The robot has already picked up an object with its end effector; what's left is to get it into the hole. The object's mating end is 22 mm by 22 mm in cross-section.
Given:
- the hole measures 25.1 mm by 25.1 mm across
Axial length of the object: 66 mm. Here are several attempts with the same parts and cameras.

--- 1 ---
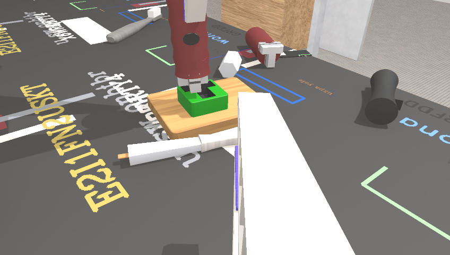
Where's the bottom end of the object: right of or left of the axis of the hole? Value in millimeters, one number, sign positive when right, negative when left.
-5.8

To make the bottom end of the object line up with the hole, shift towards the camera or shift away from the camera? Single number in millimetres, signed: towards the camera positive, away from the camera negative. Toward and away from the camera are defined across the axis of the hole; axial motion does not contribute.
-2.4
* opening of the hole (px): x=202, y=90

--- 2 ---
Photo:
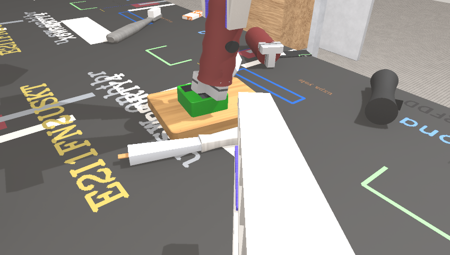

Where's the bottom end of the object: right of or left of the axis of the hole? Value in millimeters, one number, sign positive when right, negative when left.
7.2

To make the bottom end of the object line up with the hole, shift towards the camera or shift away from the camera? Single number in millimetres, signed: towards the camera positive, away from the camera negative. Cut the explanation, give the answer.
-10.4
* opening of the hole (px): x=202, y=90

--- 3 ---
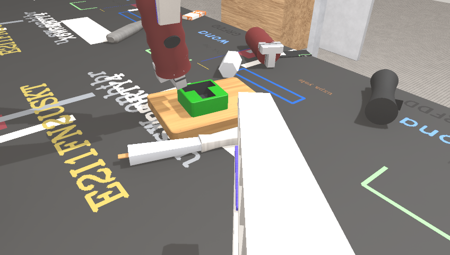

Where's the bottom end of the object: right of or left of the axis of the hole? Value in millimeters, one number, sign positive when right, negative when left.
-18.5
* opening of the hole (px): x=202, y=90

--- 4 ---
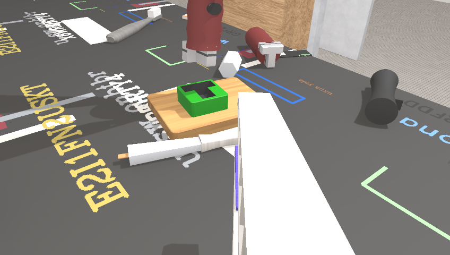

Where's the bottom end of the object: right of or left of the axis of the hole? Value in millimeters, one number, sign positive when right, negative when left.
0.9

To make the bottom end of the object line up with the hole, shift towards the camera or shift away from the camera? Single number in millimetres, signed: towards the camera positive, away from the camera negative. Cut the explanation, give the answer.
4.3
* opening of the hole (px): x=202, y=90

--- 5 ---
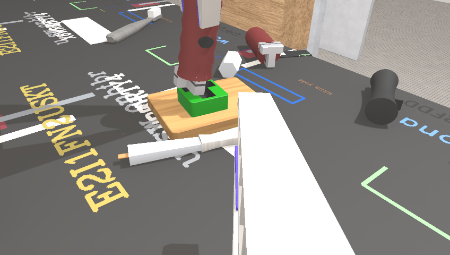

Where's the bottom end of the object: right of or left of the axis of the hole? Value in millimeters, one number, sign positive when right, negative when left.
-6.7

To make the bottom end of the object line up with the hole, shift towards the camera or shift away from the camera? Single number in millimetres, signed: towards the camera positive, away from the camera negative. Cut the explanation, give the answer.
-3.2
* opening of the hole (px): x=202, y=90

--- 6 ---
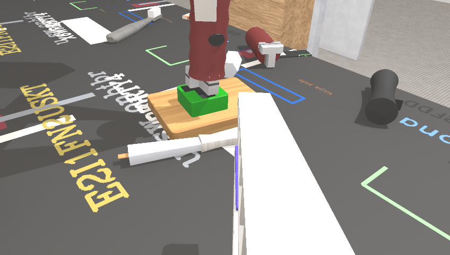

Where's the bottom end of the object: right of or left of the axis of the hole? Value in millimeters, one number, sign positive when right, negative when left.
2.9

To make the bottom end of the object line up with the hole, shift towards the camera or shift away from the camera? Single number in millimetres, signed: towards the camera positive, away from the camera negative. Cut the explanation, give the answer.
-11.6
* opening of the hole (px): x=202, y=90

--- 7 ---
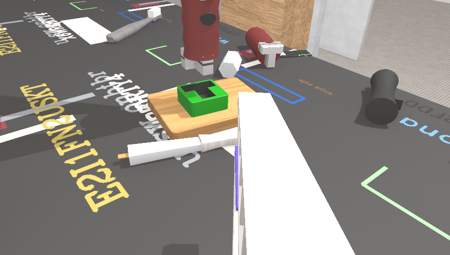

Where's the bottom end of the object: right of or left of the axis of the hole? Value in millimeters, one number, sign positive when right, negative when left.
0.0

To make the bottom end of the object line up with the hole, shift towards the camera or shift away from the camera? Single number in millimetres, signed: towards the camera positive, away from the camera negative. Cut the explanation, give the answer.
0.0
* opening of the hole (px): x=202, y=90

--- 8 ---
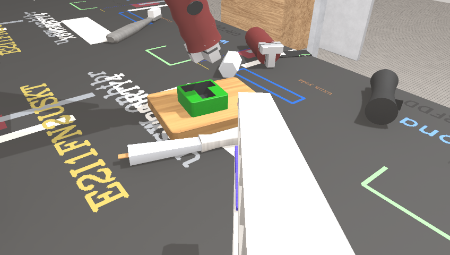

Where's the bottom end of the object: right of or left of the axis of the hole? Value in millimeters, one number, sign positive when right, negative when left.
6.3

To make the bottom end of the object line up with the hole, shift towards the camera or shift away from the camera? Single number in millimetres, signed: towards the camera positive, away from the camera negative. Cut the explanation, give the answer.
3.7
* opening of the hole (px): x=202, y=90
